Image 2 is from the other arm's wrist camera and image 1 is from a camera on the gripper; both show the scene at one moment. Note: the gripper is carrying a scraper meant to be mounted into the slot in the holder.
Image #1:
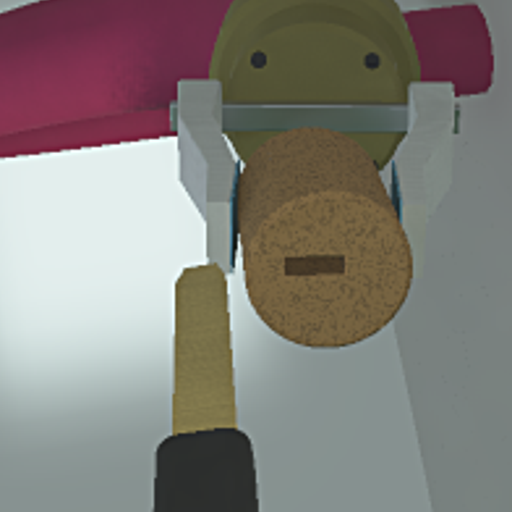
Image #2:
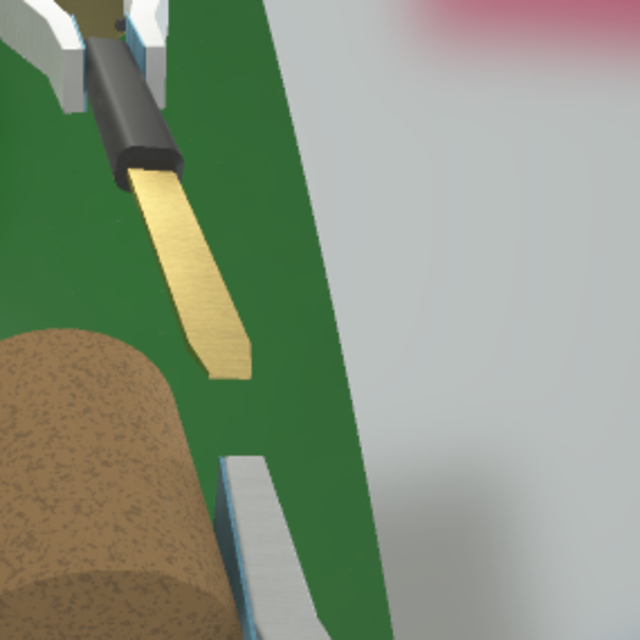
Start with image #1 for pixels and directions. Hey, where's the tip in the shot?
(200, 267)

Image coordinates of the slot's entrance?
(314, 266)

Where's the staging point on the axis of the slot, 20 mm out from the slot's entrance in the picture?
(324, 305)

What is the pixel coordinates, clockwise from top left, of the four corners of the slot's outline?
(285, 257), (344, 256), (344, 275), (285, 276)

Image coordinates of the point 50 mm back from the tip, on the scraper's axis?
(203, 379)

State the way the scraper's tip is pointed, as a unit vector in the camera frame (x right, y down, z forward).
[0.02, -0.44, 0.90]

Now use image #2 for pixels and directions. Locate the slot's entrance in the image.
(75, 415)

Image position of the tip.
(230, 376)

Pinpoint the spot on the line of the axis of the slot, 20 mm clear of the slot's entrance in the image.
(63, 341)

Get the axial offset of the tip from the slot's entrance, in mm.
4.0 mm

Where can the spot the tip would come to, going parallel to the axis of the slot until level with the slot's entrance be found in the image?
(235, 391)

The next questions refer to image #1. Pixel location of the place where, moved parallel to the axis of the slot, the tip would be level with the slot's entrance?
(200, 259)

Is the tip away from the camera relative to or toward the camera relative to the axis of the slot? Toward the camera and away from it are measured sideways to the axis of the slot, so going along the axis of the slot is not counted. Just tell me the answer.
Toward

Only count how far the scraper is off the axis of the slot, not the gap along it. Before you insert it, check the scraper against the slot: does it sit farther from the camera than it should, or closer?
Closer

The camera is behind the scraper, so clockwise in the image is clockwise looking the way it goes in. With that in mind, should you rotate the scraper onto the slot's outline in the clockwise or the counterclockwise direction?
Rotate it in the clockwise direction.

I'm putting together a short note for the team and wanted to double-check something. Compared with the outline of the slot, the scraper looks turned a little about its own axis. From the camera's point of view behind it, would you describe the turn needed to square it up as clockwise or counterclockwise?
Clockwise

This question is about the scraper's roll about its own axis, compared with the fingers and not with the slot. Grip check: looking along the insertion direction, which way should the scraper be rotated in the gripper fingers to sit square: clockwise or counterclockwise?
Clockwise

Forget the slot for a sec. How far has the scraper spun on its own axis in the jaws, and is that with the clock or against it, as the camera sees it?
8 degrees against the clock
